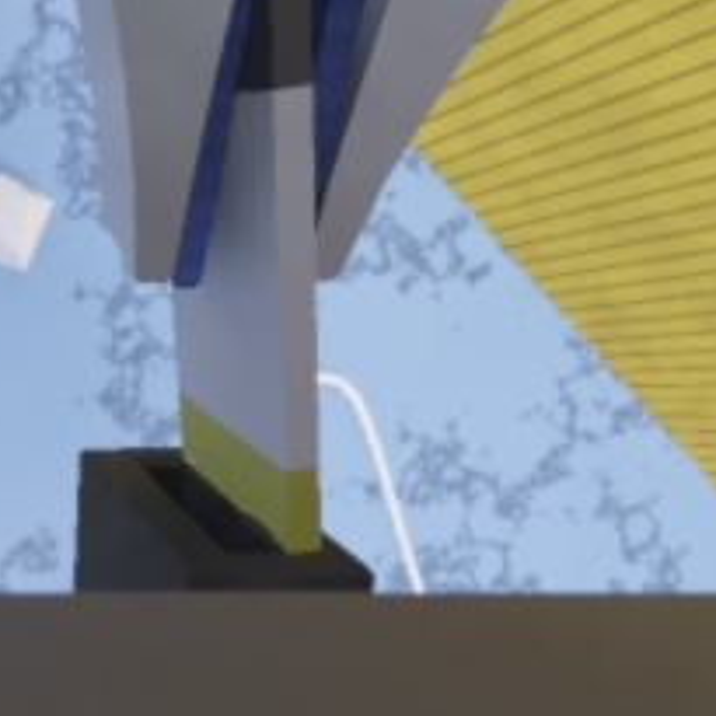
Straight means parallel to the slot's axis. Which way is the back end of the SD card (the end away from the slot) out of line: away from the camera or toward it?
Toward it
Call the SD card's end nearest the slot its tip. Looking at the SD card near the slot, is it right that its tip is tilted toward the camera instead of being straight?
No
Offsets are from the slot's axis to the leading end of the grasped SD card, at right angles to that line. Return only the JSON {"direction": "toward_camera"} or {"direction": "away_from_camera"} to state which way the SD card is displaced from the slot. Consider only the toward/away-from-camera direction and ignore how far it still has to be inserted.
{"direction": "toward_camera"}
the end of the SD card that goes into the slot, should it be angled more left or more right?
left
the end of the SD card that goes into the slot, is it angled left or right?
right
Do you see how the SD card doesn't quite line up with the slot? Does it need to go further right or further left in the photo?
It needs to go further left.
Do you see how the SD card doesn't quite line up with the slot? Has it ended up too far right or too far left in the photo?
It's ended up too far right.
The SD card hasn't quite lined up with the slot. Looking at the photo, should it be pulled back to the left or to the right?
It should be pulled back to the left.
